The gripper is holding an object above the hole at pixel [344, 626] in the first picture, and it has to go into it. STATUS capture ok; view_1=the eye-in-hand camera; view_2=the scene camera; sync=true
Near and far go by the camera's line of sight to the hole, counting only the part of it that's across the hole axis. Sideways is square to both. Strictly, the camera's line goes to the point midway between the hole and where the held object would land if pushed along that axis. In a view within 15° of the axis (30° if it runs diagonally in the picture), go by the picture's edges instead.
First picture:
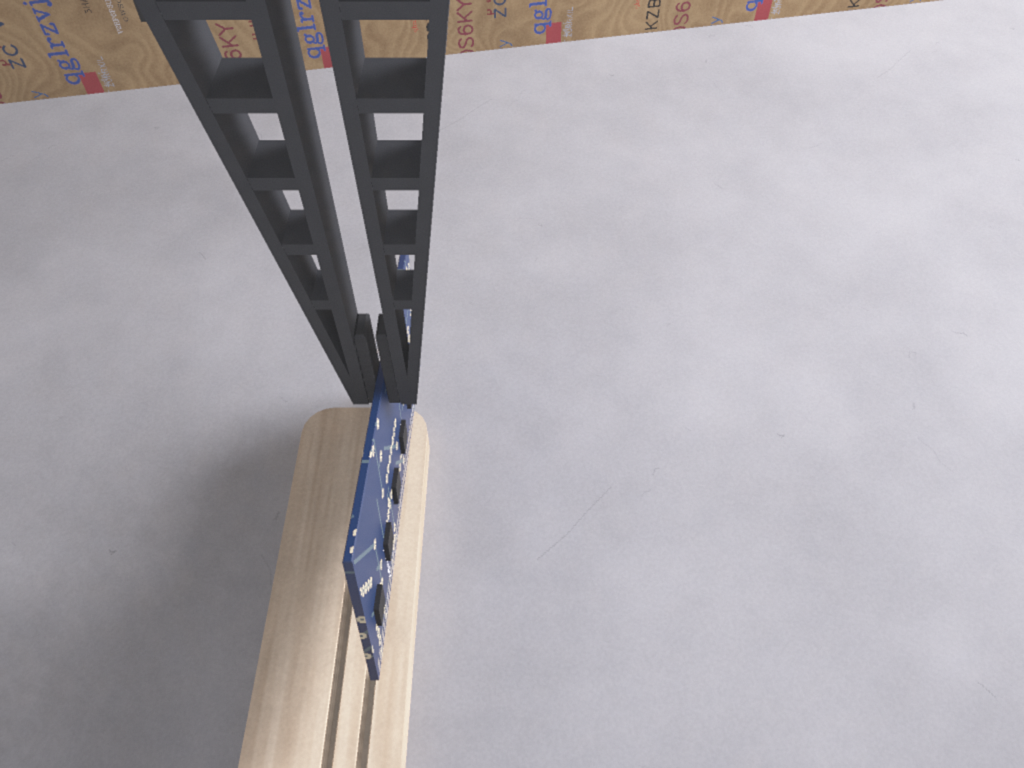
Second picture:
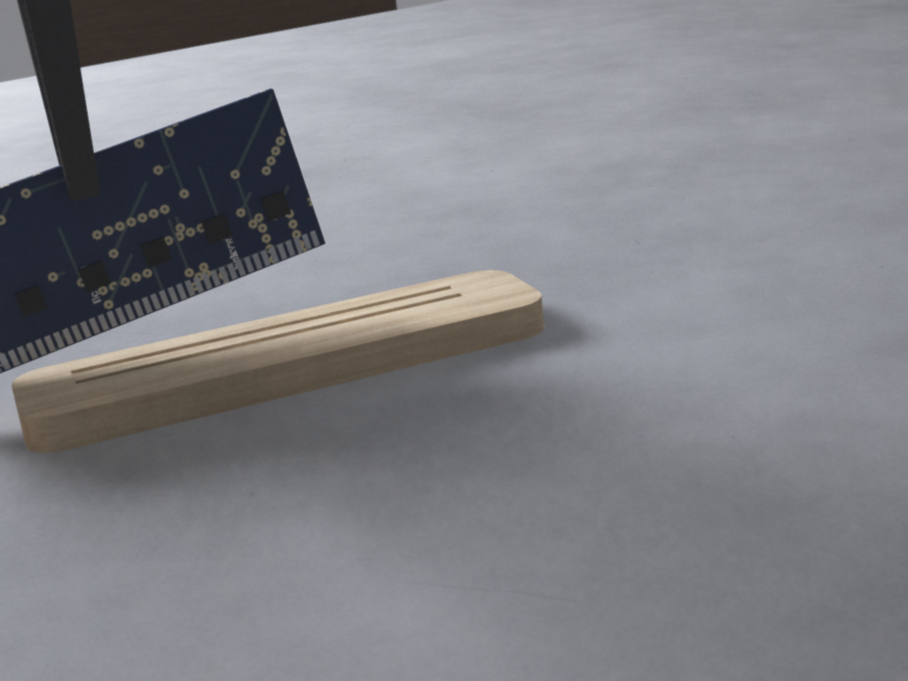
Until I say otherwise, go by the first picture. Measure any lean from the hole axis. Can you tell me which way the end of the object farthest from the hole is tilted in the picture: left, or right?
Right

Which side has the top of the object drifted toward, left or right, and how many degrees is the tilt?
Right, 4°

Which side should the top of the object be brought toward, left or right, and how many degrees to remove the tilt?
Left, 4°

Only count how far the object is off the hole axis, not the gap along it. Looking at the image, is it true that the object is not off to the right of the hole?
No

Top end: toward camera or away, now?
away

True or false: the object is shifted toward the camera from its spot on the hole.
False
